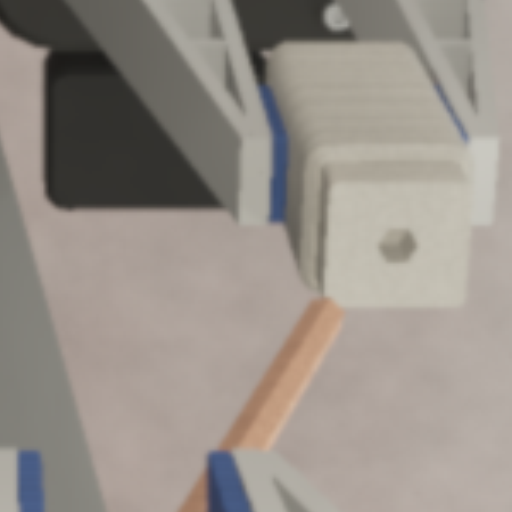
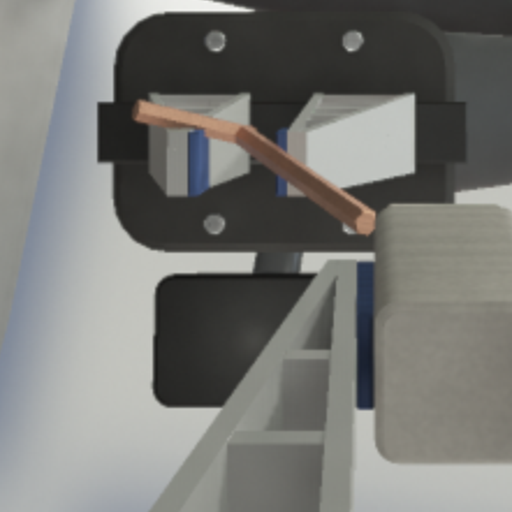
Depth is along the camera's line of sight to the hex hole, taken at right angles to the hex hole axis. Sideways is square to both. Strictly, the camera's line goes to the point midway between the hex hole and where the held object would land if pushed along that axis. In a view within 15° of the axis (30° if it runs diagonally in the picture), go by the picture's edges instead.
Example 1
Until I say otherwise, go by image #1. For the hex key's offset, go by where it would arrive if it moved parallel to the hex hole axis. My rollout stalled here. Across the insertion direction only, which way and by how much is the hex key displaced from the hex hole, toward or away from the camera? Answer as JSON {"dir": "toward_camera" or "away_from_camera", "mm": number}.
{"dir": "toward_camera", "mm": 4.2}

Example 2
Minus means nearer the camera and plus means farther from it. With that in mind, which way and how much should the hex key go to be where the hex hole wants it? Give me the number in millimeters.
+4.2 mm

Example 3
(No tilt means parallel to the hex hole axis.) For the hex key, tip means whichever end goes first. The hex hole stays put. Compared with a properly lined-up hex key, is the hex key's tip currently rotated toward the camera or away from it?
The tip is rotated 9° away from the camera.

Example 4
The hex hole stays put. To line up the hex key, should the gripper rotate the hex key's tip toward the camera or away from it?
Rotate the tip 9° toward the camera.

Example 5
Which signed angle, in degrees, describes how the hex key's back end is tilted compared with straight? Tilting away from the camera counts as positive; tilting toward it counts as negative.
-9°

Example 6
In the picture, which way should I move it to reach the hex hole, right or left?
right

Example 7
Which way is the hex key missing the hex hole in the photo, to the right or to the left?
It's missing it to the left.

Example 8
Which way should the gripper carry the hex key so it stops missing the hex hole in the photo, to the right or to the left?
It should carry it to the right.

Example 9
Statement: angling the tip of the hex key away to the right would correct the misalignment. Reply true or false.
false

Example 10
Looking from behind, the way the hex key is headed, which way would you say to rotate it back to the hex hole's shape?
Clockwise.
